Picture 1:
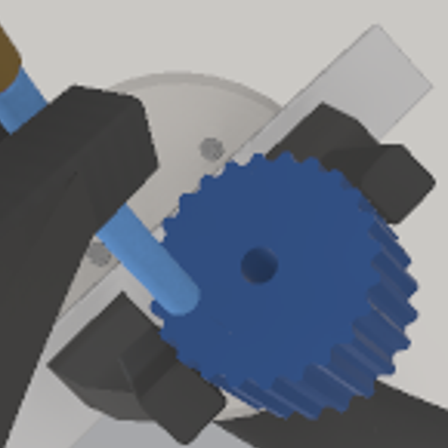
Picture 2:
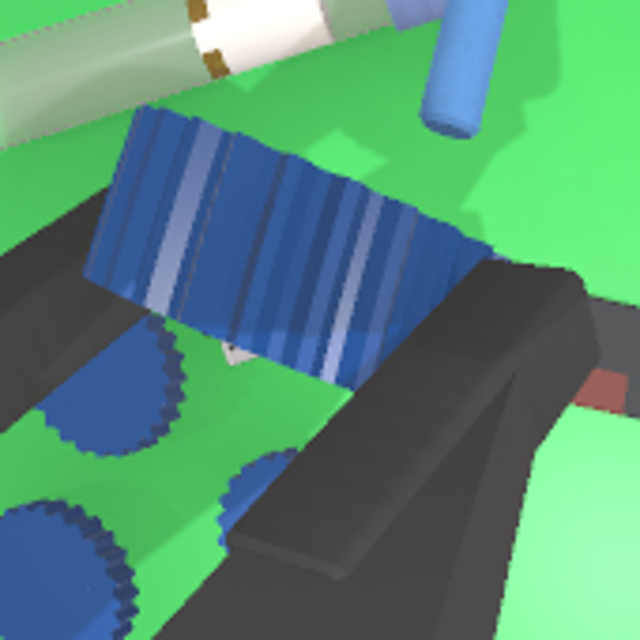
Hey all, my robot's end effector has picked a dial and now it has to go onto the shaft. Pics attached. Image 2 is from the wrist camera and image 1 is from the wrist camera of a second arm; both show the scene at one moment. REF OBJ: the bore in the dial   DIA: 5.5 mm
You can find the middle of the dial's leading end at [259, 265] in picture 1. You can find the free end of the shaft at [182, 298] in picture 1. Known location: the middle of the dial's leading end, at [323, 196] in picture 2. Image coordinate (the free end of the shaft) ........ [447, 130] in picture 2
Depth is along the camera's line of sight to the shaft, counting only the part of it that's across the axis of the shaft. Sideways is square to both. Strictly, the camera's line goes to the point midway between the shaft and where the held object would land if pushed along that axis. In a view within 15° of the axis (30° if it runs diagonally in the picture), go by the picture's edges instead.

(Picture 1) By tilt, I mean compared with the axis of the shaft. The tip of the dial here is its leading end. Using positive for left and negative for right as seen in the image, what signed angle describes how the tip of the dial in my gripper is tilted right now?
6°
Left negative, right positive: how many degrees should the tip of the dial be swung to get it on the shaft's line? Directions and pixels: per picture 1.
6°
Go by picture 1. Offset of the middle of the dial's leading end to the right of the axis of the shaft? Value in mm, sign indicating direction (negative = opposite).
+10.7
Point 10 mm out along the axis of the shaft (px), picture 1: [215, 332]
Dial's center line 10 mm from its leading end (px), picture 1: [291, 293]
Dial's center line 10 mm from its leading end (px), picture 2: [290, 312]
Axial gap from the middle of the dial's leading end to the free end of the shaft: 7.0 mm
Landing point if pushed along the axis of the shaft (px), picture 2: [342, 116]
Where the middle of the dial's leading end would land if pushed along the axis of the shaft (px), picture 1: [238, 239]
